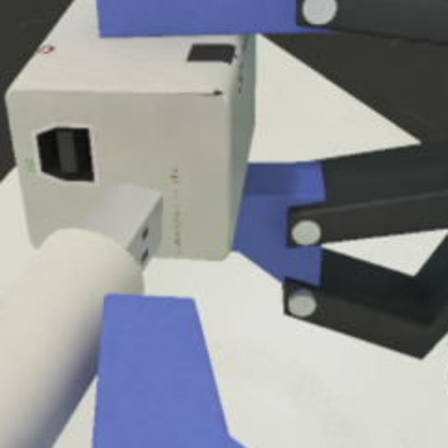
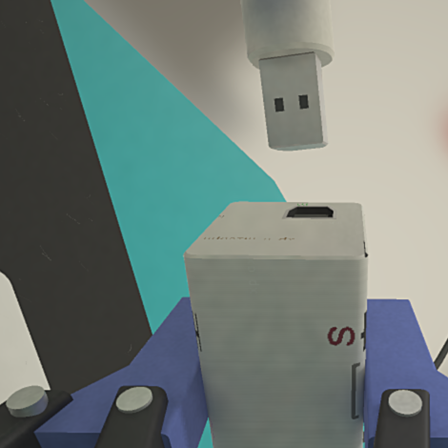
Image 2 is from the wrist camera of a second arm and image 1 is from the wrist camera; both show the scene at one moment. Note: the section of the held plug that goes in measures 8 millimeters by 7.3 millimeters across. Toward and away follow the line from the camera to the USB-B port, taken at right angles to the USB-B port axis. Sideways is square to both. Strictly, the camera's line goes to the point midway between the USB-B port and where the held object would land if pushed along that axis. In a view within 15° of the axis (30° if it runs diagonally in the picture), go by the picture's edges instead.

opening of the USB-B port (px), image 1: (65, 154)
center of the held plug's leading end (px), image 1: (136, 209)
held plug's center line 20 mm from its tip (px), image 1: (63, 314)
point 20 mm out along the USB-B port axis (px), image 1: (23, 231)
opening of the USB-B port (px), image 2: (311, 212)
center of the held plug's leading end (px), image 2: (301, 147)
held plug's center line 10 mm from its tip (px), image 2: (294, 76)
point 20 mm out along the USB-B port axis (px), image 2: (308, 97)
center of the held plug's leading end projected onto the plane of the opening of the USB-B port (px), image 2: (304, 233)
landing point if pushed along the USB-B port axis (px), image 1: (155, 158)

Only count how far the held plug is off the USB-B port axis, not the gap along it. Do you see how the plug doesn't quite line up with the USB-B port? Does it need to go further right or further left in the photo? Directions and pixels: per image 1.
It needs to go further left.

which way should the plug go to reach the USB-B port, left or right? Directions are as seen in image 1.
left

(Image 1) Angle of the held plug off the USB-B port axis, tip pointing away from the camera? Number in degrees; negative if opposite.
-11

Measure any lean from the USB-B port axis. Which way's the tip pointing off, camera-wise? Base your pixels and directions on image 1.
Toward the camera.

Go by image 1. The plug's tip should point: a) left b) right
a

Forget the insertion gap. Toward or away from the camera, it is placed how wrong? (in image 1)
Too much toward the camera

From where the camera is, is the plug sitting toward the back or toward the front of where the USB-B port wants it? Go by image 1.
front

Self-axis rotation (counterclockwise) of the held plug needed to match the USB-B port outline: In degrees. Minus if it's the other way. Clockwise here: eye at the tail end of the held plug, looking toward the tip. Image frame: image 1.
6

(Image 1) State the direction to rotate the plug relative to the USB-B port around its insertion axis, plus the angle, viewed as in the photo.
counterclockwise, 6°
